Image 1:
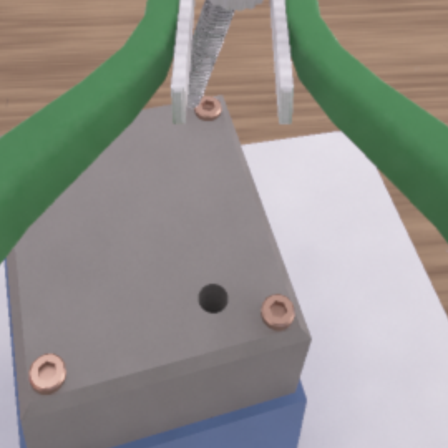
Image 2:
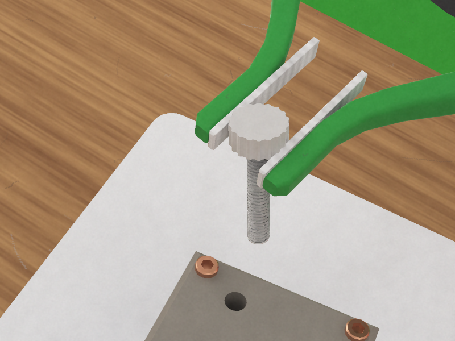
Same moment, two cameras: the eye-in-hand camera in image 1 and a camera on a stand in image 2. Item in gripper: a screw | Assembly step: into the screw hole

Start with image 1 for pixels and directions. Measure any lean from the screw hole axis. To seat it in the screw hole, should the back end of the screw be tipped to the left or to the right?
left
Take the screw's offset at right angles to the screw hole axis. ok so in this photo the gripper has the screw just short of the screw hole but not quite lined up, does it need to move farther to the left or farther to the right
farther to the right
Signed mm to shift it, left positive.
-8 mm
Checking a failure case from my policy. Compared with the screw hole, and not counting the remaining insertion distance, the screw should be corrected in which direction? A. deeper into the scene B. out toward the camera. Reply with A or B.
B
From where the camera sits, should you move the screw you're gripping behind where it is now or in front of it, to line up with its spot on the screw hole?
In front
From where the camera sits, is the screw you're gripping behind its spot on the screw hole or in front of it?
Behind
